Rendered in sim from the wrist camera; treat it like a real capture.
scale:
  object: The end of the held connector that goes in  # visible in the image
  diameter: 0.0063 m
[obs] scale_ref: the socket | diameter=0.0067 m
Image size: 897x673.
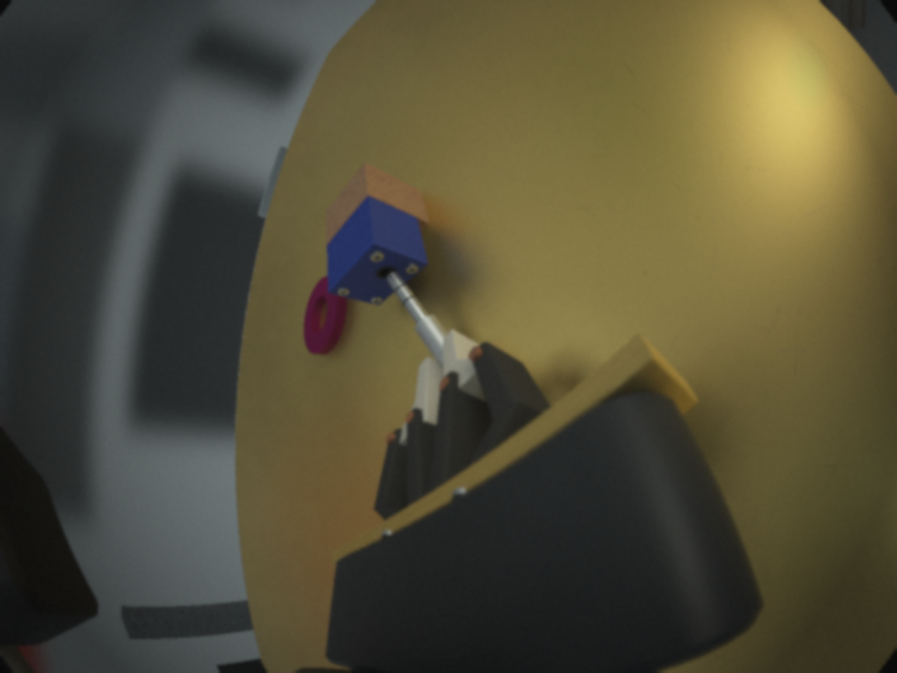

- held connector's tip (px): (391,275)
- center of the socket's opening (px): (386,272)
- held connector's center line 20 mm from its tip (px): (413,306)
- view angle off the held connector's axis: 55°
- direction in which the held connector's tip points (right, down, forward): [-0.55, -0.75, 0.36]
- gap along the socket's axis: 2.5 mm
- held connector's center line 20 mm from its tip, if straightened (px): (397,312)
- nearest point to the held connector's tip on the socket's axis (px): (386,276)
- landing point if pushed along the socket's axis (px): (390,271)

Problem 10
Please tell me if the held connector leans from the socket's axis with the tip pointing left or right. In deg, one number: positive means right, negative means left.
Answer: -21

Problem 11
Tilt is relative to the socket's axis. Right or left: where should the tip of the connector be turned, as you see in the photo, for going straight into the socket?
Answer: right

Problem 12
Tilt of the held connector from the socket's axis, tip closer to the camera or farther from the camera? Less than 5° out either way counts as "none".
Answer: none
